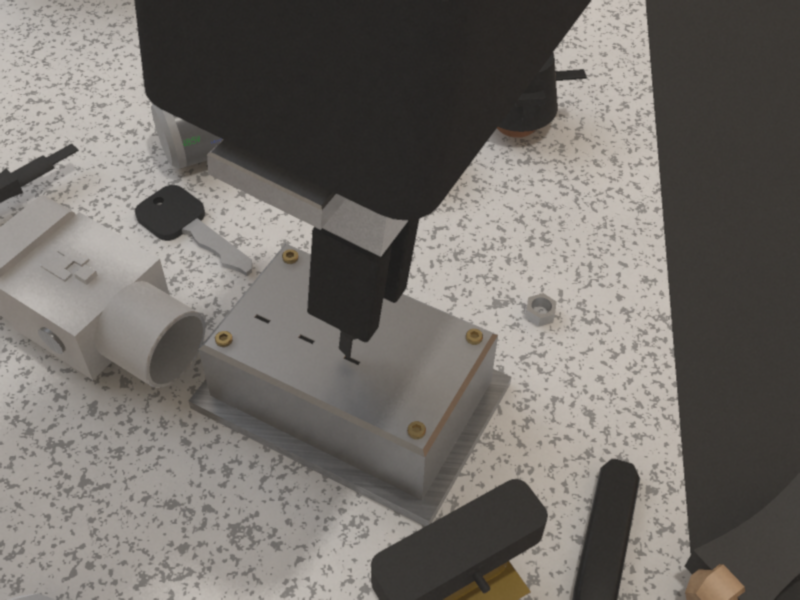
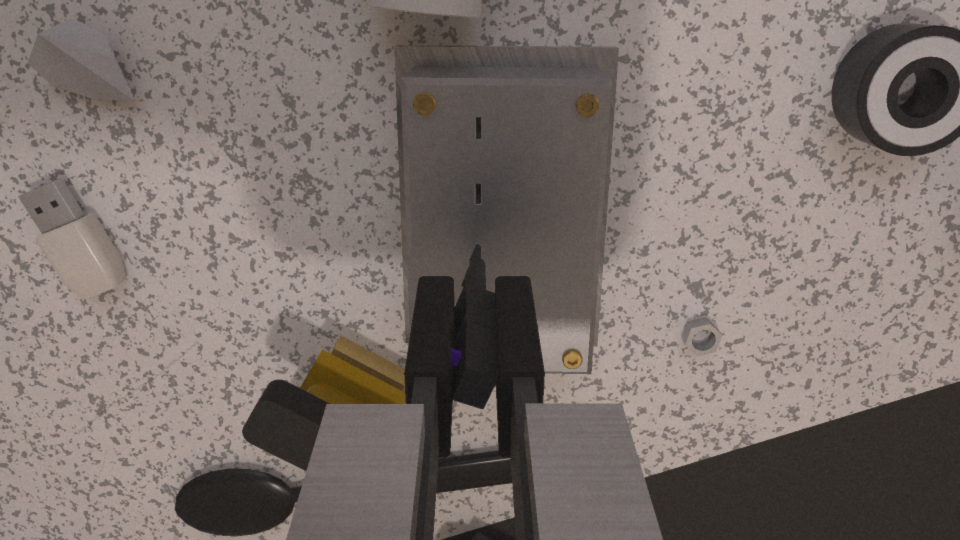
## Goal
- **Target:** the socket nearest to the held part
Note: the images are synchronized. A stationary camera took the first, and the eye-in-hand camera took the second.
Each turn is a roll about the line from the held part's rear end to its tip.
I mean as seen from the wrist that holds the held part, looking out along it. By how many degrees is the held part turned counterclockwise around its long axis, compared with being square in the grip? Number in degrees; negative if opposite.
-21.1
